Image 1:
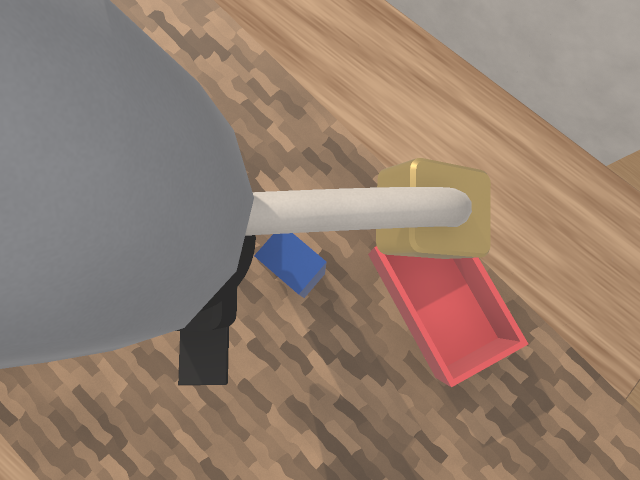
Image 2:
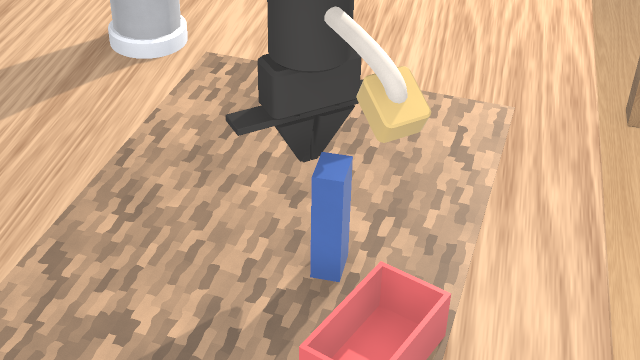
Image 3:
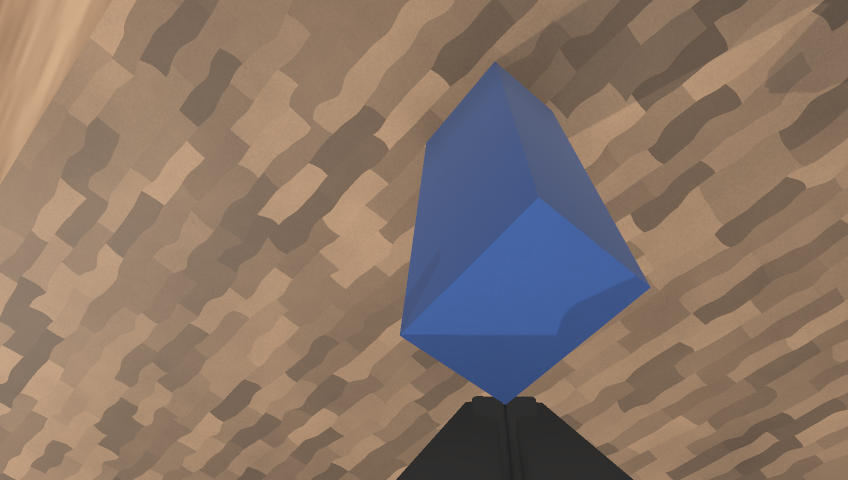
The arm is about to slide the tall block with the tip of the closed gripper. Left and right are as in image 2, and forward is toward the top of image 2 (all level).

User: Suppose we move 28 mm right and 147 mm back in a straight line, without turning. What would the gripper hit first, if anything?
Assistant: The tall block
